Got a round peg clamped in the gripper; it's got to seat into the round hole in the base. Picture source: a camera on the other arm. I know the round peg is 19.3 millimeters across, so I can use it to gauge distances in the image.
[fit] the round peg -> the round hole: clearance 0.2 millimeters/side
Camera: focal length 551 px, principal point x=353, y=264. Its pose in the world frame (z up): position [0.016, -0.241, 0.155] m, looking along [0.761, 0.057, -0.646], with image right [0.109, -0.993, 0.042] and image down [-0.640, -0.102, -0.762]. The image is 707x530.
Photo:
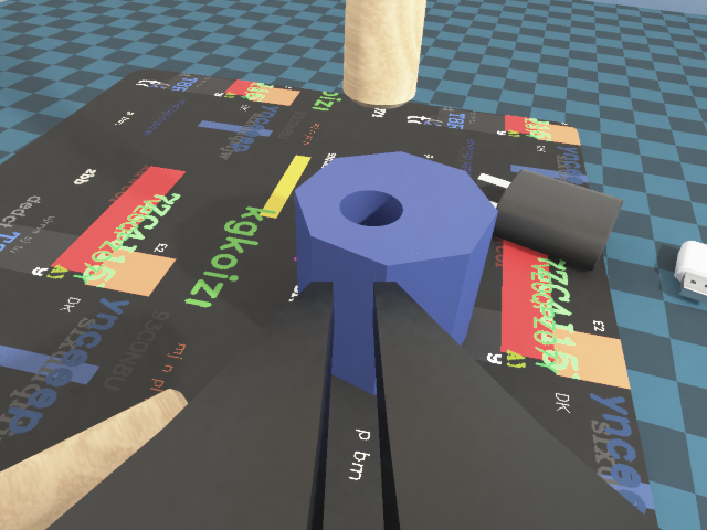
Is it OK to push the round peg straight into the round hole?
Yes. It's lined up and straight, so push it straight in.
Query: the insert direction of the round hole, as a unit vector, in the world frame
[0.00, 0.00, -1.00]
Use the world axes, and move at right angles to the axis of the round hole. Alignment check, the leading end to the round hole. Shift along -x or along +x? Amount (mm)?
0.0 mm
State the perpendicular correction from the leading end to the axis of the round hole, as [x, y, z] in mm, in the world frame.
[0.0, -0.2, 0.0]
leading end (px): x=378, y=96
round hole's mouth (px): x=371, y=207
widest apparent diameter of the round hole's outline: 64 px
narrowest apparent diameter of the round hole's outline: 36 px
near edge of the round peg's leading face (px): x=377, y=108
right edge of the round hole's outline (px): x=403, y=209
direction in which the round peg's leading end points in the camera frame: [-0.04, 0.76, 0.65]
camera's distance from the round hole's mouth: 17.2 cm
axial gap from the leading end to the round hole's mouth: 35.9 mm
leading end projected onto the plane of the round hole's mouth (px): x=370, y=207
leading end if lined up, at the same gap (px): x=379, y=96
